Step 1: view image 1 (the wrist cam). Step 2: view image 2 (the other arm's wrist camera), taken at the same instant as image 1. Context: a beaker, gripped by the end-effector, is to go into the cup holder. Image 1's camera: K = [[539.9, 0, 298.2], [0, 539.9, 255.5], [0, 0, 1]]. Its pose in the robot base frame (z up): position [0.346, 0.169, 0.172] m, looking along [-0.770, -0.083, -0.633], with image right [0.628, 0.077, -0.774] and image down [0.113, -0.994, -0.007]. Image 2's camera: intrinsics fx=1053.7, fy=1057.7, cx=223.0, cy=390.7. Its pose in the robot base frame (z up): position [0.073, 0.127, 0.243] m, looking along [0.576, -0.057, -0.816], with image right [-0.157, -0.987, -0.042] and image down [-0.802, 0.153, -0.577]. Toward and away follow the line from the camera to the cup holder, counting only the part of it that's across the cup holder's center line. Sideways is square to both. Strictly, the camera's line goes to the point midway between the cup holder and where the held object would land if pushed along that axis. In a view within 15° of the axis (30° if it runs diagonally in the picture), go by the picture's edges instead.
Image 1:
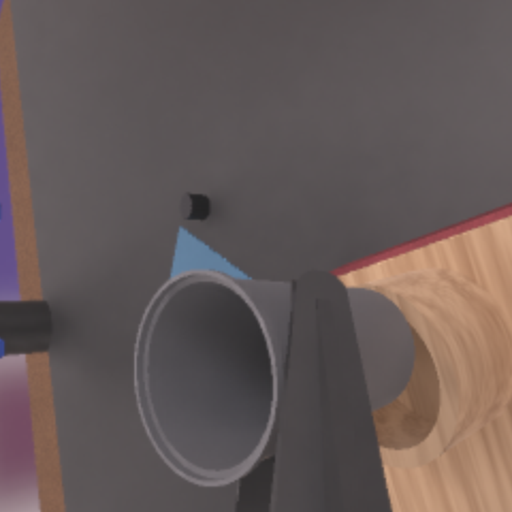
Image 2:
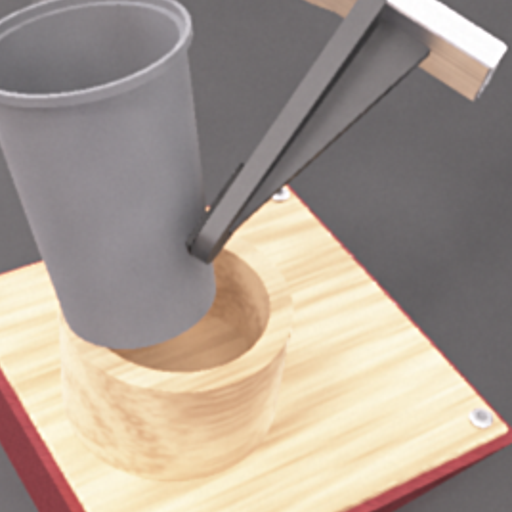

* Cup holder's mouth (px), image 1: (376, 376)
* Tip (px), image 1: (359, 348)
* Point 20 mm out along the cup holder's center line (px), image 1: (330, 396)
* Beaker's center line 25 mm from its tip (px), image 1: (309, 356)
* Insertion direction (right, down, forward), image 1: [0.74, -0.14, 0.66]
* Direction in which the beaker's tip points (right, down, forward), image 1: [0.62, 0.04, 0.78]
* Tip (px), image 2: (139, 297)
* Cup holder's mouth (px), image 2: (176, 300)
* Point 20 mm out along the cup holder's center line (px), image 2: (181, 238)
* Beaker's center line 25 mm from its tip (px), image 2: (117, 207)
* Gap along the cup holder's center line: 4.6 mm
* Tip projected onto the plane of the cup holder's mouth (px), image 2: (138, 311)
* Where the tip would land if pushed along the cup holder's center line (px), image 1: (369, 344)
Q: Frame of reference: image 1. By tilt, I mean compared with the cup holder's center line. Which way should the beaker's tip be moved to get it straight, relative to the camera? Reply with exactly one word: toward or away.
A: toward
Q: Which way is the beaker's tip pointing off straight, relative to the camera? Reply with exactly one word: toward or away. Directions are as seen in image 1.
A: away
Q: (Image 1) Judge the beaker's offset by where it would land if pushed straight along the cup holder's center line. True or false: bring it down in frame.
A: True
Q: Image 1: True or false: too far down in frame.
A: False
